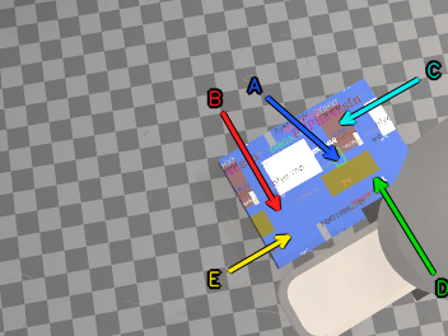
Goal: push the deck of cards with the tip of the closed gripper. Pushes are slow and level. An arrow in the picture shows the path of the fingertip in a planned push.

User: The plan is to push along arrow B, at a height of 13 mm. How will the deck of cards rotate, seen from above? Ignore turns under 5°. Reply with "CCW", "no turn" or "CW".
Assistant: CCW
